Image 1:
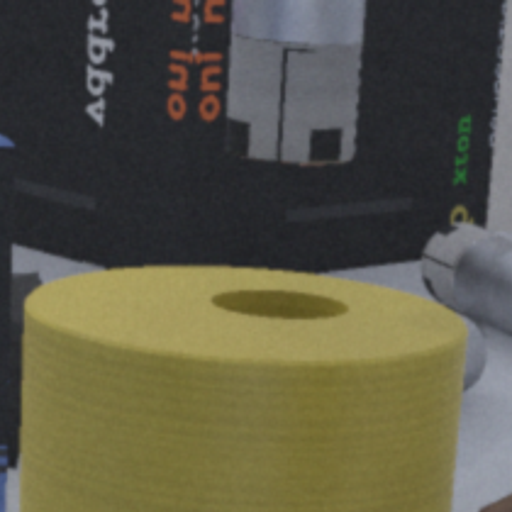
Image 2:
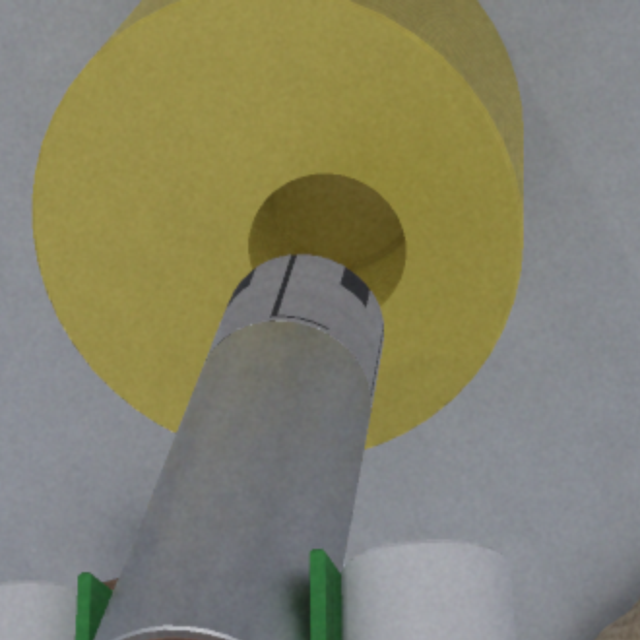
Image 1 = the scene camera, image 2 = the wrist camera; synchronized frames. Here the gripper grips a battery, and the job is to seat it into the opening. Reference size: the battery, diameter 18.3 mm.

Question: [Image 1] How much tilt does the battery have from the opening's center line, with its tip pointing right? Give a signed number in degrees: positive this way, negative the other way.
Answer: 0
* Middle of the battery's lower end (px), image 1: (289, 154)
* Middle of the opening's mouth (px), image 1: (279, 304)
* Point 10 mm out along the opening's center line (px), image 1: (284, 235)
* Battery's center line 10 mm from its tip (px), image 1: (294, 82)
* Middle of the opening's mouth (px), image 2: (326, 251)
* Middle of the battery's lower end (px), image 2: (304, 328)
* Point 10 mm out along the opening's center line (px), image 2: (316, 285)
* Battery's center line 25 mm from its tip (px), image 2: (271, 444)
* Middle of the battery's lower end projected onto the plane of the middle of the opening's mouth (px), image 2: (326, 251)
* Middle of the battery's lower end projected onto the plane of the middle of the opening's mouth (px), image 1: (279, 304)
